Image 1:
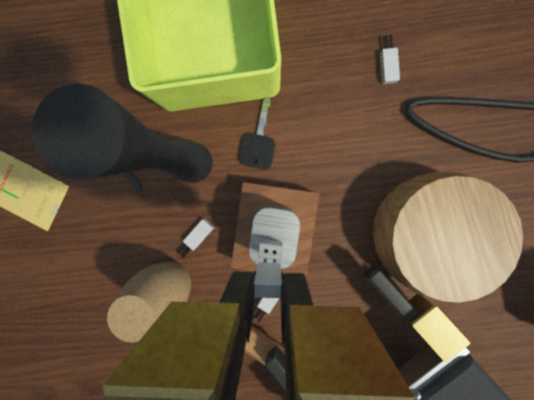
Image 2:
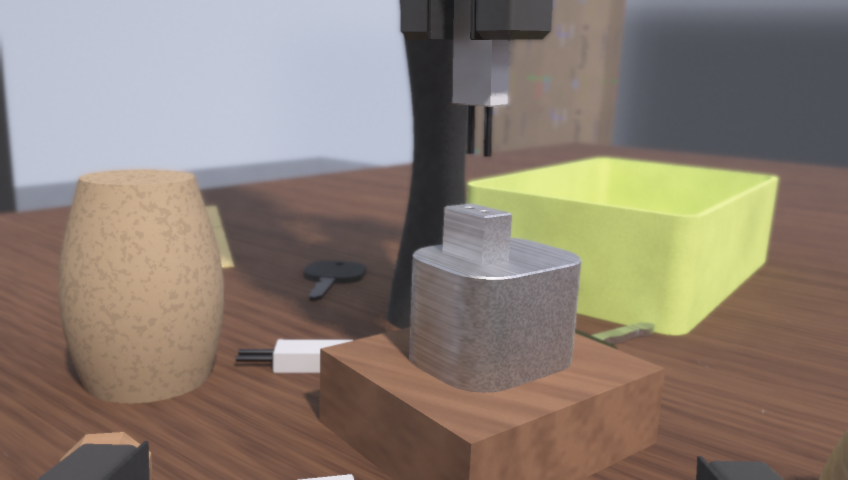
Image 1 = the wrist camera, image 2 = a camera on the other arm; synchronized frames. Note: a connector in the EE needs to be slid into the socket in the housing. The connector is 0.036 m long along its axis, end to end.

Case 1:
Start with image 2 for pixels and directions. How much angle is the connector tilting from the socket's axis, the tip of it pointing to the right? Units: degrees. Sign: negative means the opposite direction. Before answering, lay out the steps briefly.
Tip at (478, 155)
20 mm back along its center line: (480, 66)
If it were straight, that would be at (483, 66)
The difference has a component of 3.1 px to the left
At about 4.48 px/mm, that's 3.1 / 4.48 = 0.7 mm
Its back end leans asin(0.7 / 20) = 2° that way, so its tip points to the right
Answer: 2
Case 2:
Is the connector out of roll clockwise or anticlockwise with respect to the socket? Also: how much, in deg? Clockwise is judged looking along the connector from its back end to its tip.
Anticlockwise, 7°
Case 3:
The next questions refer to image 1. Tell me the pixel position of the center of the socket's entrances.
(270, 251)
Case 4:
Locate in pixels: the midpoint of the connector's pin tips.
(270, 260)
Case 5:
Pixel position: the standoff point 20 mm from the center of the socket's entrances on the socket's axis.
(269, 261)
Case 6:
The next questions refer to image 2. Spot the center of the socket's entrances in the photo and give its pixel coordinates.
(477, 209)
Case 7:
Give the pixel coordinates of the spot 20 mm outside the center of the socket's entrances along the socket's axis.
(482, 124)
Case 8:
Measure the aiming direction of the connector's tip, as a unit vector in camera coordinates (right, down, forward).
[0.00, 0.96, 0.27]
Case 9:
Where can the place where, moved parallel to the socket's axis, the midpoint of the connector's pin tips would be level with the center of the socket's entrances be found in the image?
(475, 210)
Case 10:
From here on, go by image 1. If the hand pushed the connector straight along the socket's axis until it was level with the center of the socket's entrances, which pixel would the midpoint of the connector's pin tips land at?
(270, 253)
